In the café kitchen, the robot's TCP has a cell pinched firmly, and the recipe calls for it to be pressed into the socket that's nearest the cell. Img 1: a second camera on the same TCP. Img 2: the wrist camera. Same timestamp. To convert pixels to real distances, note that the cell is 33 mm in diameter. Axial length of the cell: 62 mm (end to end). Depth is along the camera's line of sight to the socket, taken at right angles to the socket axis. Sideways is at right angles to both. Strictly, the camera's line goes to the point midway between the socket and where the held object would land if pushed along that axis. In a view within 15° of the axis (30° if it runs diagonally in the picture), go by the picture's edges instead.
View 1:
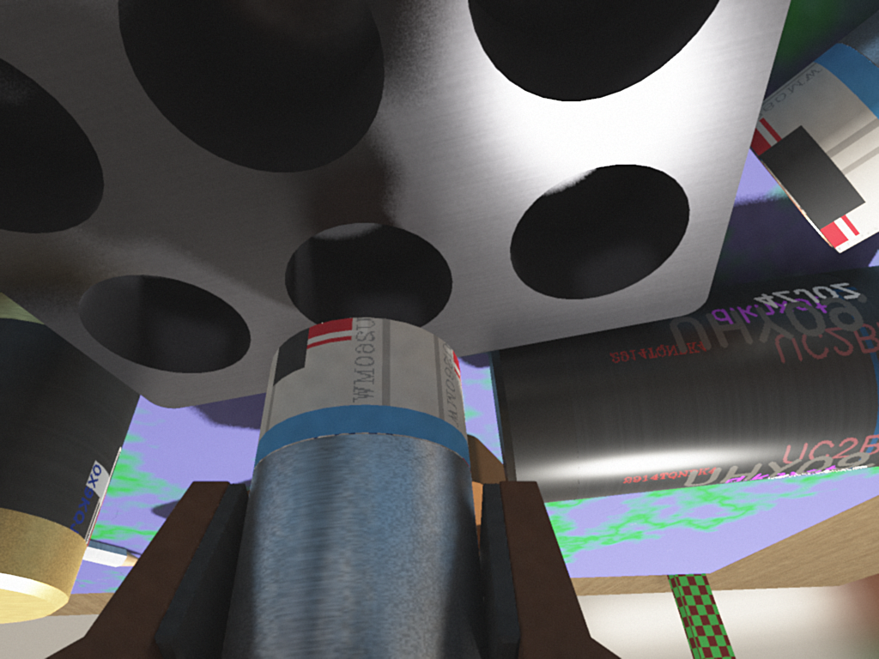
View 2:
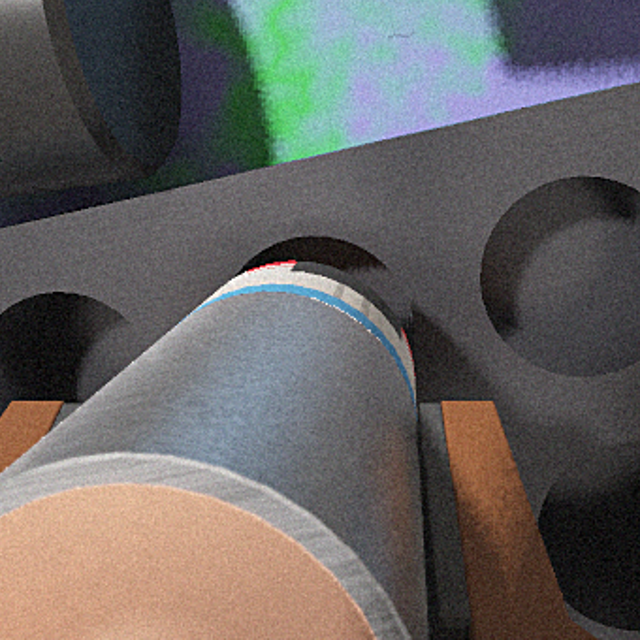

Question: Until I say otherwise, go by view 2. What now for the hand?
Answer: It's lined up and straight, so push it straight in.
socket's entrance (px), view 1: [370, 288]
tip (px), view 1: [367, 374]
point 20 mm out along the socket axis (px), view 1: [367, 369]
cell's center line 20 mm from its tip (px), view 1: [364, 483]
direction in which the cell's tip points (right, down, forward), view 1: [-0.06, -0.78, 0.62]
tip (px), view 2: [297, 376]
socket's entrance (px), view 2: [315, 333]
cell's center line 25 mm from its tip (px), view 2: [263, 455]
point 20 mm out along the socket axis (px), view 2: [298, 373]
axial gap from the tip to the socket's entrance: 21.2 mm
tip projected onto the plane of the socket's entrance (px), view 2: [315, 333]
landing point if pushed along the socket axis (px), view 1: [370, 288]
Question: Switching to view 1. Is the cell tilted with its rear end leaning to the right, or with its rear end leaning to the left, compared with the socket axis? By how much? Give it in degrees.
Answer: 0°
